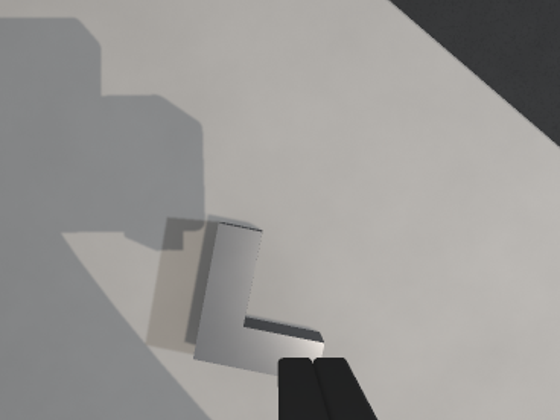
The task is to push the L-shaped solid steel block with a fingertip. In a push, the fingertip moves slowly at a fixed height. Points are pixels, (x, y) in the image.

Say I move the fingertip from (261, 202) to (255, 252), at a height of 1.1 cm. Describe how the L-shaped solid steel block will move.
It slides along with almost no turn.
